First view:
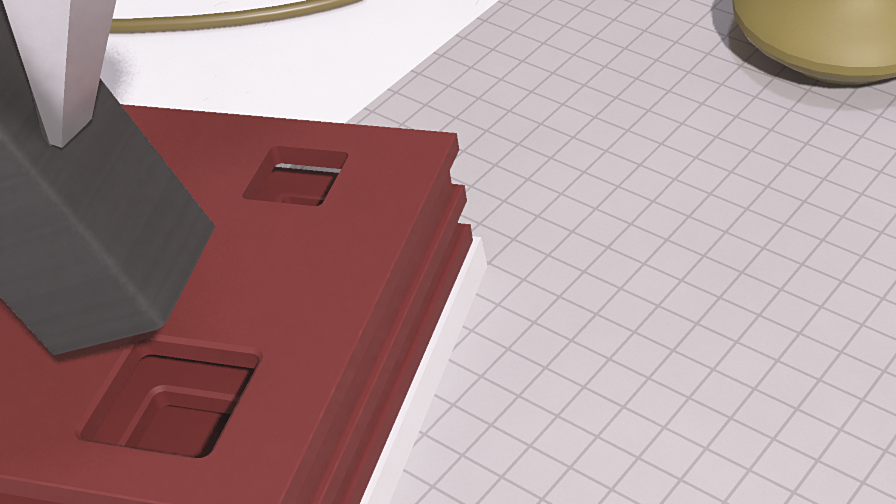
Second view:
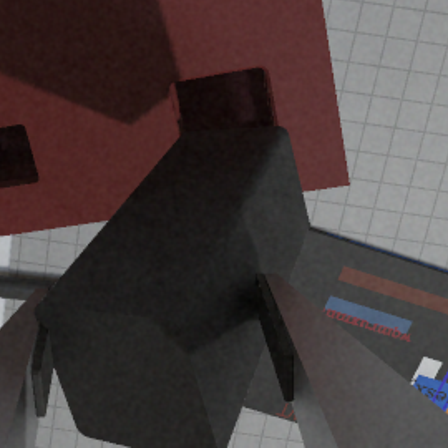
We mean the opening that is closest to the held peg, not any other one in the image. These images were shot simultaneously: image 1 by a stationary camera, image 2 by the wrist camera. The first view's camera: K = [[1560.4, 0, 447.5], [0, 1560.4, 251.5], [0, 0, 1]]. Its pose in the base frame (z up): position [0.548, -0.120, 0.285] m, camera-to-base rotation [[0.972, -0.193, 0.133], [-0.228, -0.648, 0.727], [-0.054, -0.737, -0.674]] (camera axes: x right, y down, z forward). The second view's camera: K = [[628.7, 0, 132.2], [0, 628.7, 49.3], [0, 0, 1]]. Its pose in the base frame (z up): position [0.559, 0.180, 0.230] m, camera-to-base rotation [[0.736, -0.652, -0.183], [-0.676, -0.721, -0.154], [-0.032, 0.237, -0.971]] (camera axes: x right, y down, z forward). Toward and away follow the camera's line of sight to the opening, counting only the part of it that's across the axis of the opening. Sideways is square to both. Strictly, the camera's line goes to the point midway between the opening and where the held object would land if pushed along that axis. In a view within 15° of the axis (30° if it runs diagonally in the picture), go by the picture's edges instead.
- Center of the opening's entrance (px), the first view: x=170, y=392
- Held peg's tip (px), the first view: x=133, y=288
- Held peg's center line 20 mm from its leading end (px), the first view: x=71, y=214
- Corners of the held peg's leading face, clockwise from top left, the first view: x=107, y=253, x=217, y=221, x=163, y=328, x=48, y=356
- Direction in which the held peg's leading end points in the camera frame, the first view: [0.48, 0.71, 0.52]
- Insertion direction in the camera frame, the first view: [0.12, 0.75, 0.65]
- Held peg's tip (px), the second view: x=243, y=180
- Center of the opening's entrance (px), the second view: x=224, y=121
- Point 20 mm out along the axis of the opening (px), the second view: x=227, y=146
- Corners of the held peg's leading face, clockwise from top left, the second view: x=179, y=132, x=286, y=125, x=311, y=230, x=206, y=227
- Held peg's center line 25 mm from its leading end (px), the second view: x=210, y=235
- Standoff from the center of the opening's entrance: 34 mm
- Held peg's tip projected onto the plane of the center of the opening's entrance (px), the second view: x=236, y=130
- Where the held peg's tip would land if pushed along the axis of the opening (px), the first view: x=175, y=408
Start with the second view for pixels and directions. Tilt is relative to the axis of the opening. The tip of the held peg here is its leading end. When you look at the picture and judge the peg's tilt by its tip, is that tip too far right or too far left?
The tip is too far right.
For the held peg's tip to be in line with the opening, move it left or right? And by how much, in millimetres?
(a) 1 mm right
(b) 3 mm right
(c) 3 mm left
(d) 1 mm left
c
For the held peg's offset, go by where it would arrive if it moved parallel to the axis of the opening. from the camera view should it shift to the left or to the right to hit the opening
to the left
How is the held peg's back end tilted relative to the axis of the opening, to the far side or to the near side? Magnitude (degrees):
Far side, 4 degrees
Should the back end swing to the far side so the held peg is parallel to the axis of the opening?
No
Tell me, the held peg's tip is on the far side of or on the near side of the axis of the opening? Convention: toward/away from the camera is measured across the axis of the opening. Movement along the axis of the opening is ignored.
Far side
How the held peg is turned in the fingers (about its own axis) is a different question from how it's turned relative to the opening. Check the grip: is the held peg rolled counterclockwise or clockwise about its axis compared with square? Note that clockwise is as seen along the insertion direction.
Counterclockwise
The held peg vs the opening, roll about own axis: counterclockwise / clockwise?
Counterclockwise
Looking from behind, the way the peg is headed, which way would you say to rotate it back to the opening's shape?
Clockwise.
